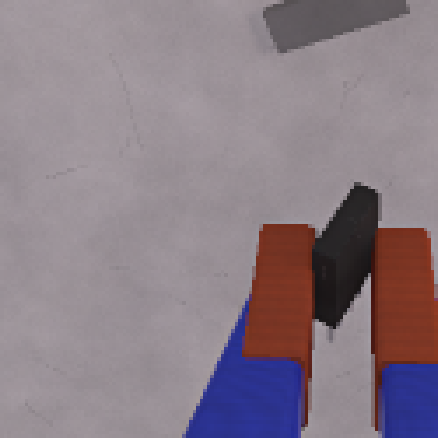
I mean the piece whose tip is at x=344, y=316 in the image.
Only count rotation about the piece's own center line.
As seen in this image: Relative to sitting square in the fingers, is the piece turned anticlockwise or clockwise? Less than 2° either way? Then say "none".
clockwise
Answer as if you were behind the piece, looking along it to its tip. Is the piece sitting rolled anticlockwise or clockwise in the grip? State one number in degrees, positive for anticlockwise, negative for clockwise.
-27
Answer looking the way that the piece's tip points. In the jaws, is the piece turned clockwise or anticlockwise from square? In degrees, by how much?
clockwise, 27°
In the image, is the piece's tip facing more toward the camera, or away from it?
away
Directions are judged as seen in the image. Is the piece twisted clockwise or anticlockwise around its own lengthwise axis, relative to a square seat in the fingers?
clockwise
